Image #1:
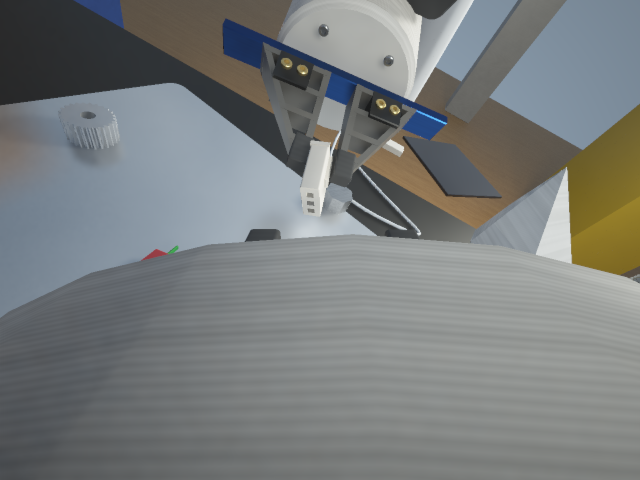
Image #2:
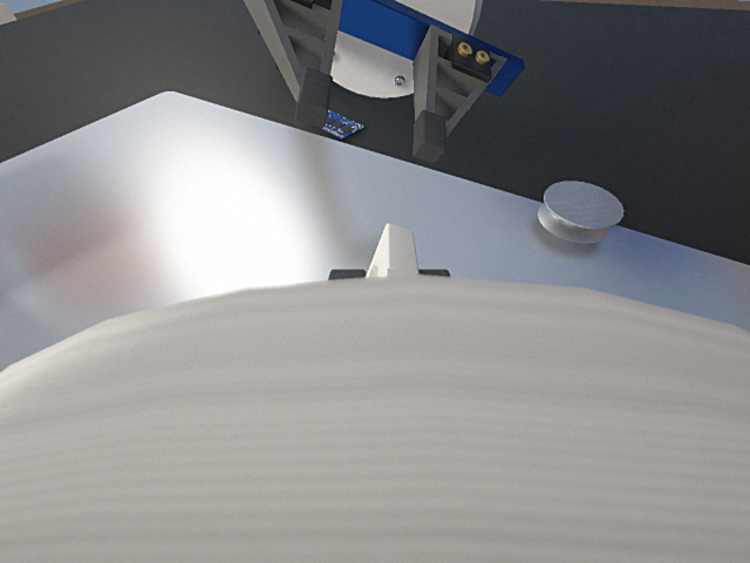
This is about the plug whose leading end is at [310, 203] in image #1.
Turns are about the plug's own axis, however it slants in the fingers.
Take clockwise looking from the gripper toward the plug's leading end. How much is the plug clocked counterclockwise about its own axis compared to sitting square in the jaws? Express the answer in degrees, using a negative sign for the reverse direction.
-19
